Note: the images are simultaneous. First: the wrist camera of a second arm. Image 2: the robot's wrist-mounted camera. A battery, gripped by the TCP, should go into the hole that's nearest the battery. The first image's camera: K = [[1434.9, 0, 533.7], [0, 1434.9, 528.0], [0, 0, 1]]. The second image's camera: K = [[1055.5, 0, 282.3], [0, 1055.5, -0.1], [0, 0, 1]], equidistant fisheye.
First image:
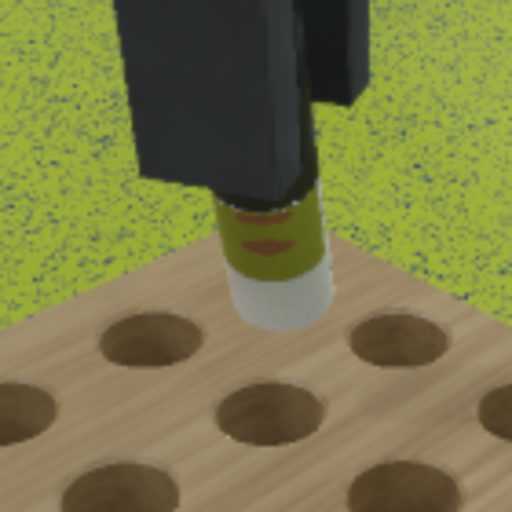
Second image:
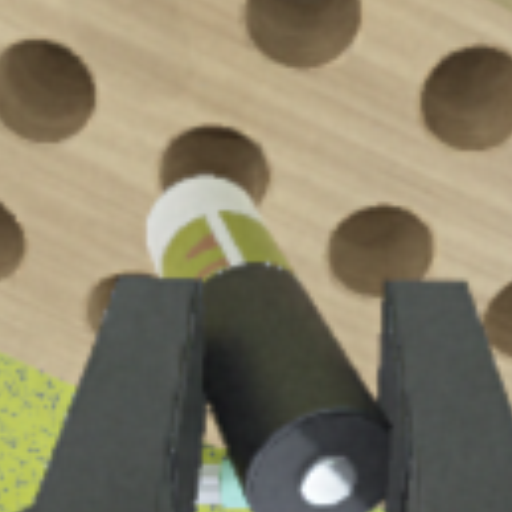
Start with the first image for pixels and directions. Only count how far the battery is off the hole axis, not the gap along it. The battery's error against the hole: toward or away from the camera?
Toward
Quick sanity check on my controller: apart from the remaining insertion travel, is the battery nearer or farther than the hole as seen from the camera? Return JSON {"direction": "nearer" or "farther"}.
{"direction": "nearer"}
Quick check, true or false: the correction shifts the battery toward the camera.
False
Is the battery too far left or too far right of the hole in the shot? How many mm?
Right, 4 mm
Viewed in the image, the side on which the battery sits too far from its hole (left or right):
Right
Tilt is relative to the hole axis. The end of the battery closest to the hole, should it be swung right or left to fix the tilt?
It should be swung left.
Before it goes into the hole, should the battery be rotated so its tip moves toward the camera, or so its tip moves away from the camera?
It should be rotated so its tip moves toward the camera.
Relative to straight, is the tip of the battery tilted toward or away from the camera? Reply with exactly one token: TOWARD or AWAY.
AWAY
